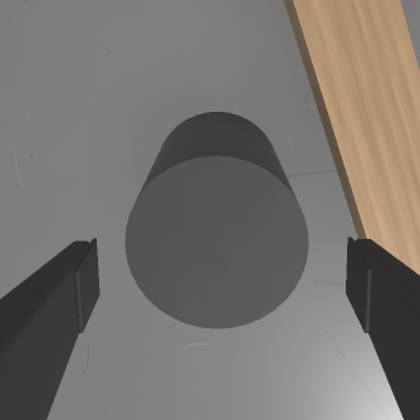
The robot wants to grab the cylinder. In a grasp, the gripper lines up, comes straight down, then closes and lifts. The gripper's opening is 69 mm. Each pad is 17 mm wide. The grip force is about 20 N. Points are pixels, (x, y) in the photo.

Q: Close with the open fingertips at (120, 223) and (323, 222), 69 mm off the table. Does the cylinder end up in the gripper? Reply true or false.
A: true
